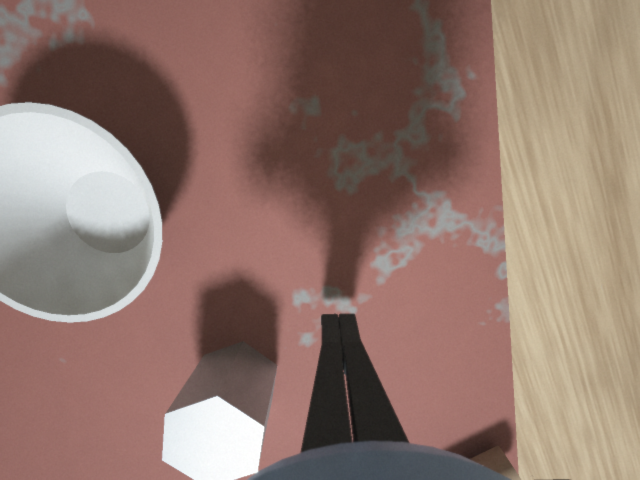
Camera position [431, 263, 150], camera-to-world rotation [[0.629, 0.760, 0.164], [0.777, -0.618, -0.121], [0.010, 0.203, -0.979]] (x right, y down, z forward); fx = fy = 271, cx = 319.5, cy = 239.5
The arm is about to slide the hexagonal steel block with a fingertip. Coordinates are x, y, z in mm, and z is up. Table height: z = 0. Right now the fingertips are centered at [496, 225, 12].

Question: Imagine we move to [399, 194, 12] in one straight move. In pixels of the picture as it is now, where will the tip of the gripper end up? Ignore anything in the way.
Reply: [173, 220]

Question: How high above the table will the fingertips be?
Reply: 12 mm

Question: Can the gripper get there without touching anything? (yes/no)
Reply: no
